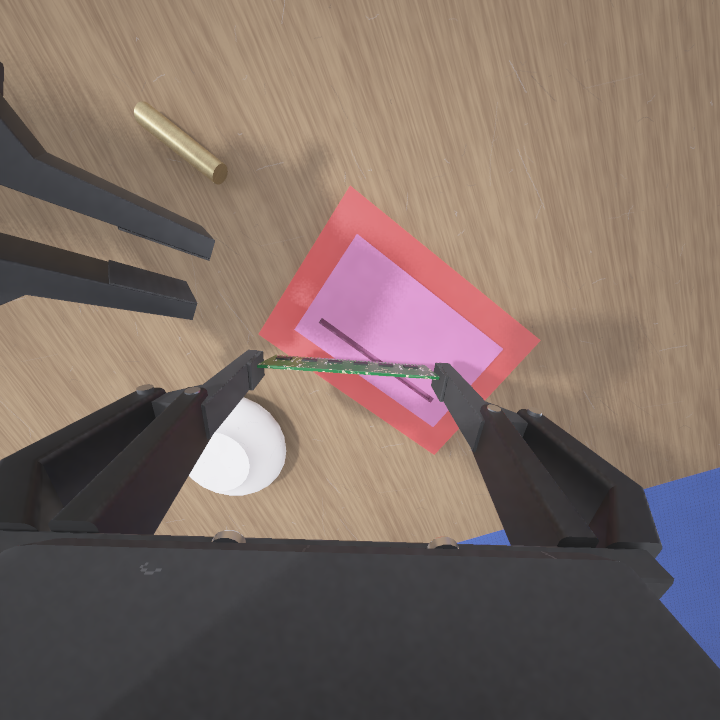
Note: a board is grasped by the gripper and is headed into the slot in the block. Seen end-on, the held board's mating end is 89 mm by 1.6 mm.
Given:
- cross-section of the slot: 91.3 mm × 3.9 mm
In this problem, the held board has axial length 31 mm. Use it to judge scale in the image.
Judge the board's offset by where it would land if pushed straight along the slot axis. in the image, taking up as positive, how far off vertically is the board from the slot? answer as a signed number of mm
+4.1 mm
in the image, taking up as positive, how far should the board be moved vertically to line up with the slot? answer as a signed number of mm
-4.1 mm
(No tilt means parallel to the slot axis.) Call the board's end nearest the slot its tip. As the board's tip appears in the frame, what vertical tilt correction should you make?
Tip tilted up
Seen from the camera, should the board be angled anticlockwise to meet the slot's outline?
No
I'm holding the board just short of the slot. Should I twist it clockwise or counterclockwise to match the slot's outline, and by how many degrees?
Clockwise, 32 degrees.
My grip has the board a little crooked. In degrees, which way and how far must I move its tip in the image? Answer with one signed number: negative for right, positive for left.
-4°
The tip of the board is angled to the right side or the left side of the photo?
It is angled to the left side.
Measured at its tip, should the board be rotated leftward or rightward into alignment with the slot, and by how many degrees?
Rightward, 4°
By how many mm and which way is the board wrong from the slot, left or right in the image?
16.5 mm left
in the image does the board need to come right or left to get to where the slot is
right
